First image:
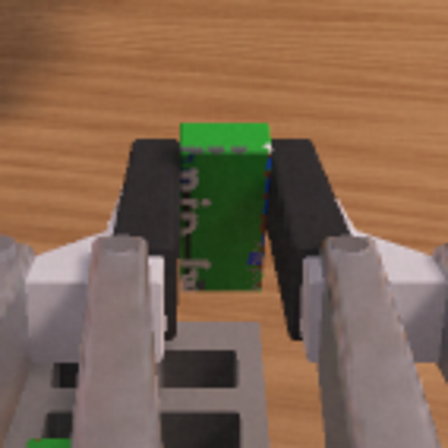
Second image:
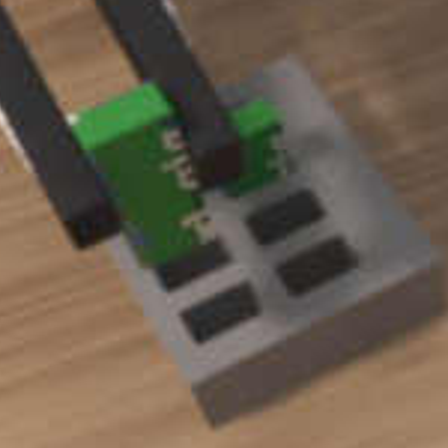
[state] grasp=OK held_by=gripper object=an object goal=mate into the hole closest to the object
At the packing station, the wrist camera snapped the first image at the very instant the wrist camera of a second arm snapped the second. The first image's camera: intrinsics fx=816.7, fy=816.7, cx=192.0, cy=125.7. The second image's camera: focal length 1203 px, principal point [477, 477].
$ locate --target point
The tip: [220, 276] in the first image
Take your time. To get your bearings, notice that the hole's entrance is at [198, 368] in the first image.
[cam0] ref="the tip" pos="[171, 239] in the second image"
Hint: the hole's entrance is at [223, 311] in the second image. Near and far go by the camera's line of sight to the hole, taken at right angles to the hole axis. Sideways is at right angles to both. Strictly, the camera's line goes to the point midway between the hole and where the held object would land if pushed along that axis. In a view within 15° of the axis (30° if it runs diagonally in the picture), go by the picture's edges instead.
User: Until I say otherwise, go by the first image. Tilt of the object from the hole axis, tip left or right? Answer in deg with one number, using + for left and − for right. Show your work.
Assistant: Tip at [220, 276]
30 mm back along its center line: [224, 145]
If it were straight, that would be at [224, 146]
The difference has a component of 0.3 px right
At about 6.24 px/mm, that's 0.3 / 6.24 = 0.0 mm
Its top leans asin(0.0 / 30) = 0° that way
Final answer: 0
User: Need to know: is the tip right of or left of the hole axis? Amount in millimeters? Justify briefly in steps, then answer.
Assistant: Tip at [220, 276], hole at [198, 368]
Gap along the axis ≈ 26.1 mm
Pushed straight in, it lands at [217, 367]
Its miss has a component of 19.9 px right
Scale that way ≈ 4.98 px/mm
Offset = 19.9 / 4.98 = 4.0 mm
Final answer: Right, 4.0 mm
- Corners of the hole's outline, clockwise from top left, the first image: [158, 349], [236, 349], [238, 388], [157, 388]
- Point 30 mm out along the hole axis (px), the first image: [198, 263]
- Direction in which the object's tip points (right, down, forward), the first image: [0.00, 0.81, 0.59]
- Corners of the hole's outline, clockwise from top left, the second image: [177, 312], [249, 277], [269, 310], [197, 346]
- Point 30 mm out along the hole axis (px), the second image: [186, 215]
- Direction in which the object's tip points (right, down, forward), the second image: [0.03, 0.44, 0.90]
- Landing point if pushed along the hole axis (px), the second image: [205, 321]
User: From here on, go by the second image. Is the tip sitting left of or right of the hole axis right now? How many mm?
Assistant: Left, 3.9 mm
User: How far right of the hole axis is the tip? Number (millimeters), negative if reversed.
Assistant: -3.9
